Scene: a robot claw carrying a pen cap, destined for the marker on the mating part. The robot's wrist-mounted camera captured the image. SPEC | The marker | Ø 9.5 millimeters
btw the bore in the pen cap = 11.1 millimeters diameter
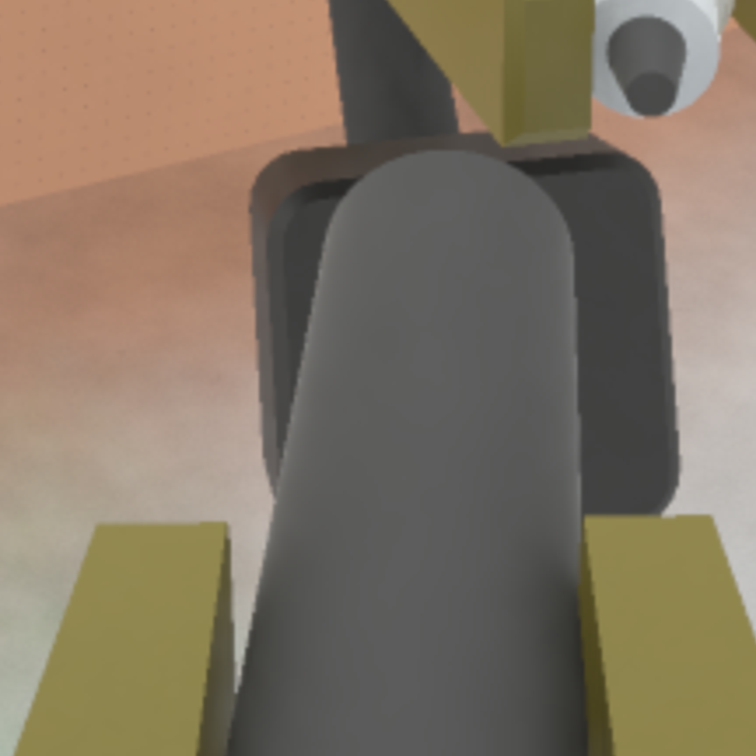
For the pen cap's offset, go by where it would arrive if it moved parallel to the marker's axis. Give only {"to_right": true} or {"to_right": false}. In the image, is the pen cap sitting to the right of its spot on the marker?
{"to_right": false}

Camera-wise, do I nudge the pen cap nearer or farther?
nearer
